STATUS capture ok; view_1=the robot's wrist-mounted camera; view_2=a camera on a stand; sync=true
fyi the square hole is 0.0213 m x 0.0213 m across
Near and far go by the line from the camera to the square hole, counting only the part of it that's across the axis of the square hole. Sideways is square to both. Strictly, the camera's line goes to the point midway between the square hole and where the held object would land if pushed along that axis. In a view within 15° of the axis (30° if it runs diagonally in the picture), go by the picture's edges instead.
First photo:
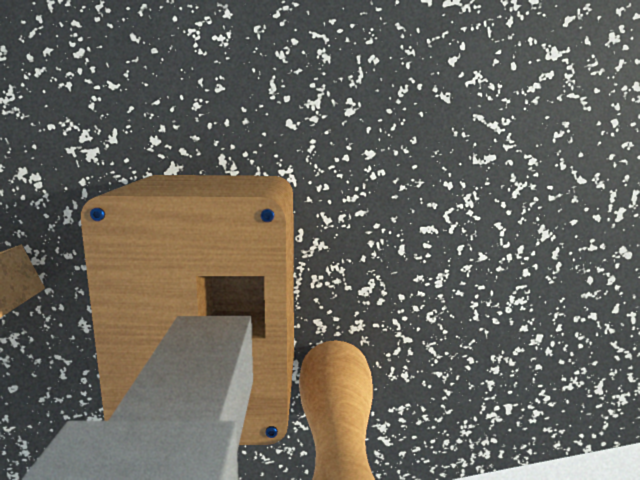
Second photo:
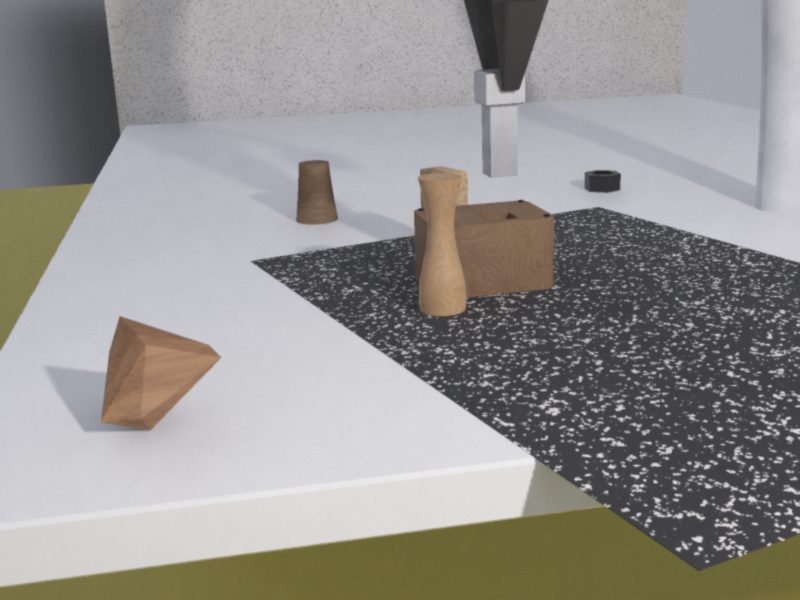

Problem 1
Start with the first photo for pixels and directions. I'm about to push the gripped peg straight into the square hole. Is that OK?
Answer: Yes. It's lined up and straight, so slide it straight in.
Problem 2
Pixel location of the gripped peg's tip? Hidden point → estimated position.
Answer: [216, 349]
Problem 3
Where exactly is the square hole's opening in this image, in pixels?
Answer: [231, 307]
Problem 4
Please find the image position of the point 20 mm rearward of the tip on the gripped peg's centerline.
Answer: [198, 392]
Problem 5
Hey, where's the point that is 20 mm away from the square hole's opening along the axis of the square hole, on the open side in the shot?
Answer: [219, 335]
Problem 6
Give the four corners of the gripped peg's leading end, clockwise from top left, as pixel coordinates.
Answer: [177, 315], [251, 316], [252, 381], [182, 381]
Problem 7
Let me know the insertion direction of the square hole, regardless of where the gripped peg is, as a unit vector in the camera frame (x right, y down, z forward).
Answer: [-0.01, -0.25, 0.97]
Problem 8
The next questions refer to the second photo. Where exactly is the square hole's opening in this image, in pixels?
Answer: [498, 216]
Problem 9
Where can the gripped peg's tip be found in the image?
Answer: [499, 174]
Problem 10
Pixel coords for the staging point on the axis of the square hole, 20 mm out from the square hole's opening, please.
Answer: [498, 187]
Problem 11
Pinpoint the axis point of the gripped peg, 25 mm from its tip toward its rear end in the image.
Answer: [499, 137]
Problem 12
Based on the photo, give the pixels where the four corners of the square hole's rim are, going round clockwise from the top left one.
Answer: [479, 214], [508, 211], [518, 218], [489, 220]
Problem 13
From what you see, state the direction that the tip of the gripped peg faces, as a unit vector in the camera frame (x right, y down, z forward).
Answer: [0.04, 0.95, 0.30]
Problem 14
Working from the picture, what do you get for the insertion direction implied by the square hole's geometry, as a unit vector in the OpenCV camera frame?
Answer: [0.03, 0.95, 0.30]
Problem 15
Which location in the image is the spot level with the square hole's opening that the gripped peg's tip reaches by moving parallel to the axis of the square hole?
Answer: [500, 216]
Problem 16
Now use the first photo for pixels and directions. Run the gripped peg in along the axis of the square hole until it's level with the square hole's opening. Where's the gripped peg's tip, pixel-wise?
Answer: [234, 306]
